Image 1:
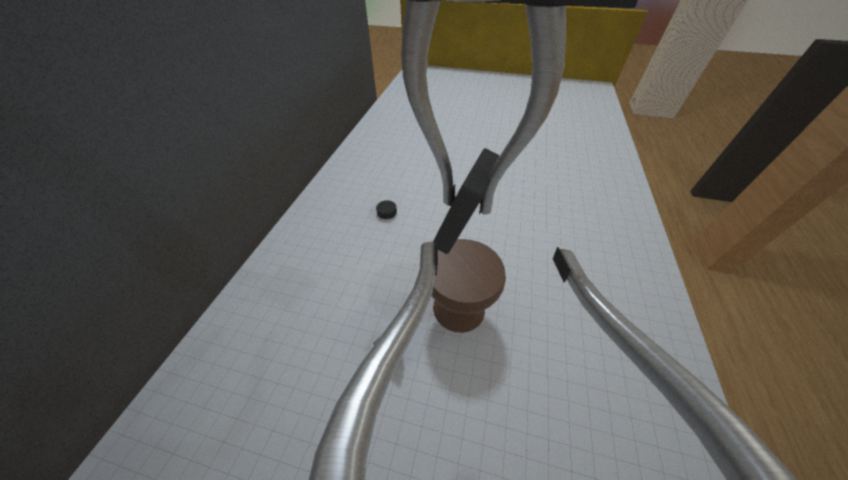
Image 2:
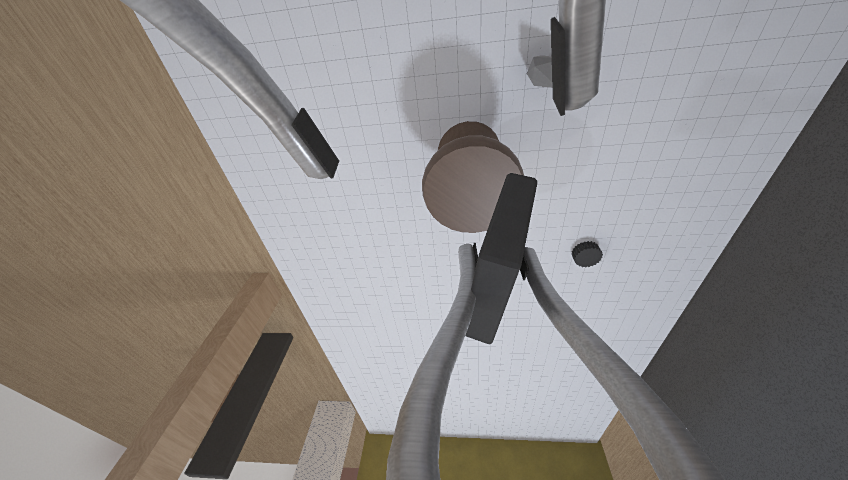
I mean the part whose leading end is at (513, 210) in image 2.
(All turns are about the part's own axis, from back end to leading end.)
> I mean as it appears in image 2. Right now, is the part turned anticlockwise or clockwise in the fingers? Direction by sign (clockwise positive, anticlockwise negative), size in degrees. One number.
18.7
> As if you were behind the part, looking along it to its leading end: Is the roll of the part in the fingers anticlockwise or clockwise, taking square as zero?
anticlockwise
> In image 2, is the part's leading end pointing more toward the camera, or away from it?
toward
